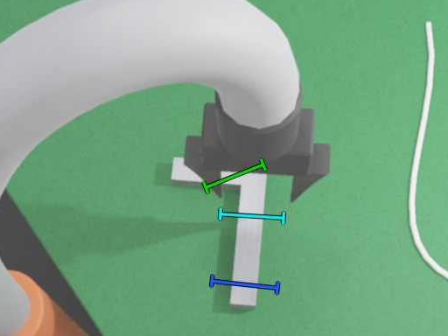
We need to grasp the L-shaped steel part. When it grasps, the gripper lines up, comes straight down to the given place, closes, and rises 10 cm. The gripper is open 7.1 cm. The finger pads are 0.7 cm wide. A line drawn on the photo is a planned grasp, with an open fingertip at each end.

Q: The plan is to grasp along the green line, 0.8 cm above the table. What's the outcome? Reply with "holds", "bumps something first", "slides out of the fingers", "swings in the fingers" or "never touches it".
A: bumps something first
